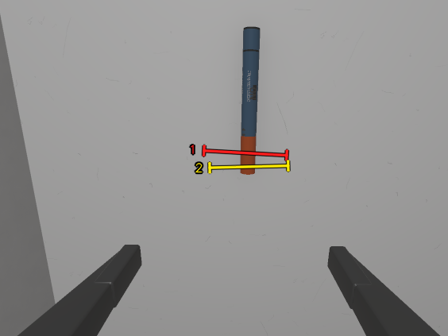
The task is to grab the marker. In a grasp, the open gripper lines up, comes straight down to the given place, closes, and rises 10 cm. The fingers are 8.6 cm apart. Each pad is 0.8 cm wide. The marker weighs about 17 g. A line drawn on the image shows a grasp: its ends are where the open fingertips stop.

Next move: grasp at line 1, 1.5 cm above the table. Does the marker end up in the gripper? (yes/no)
no
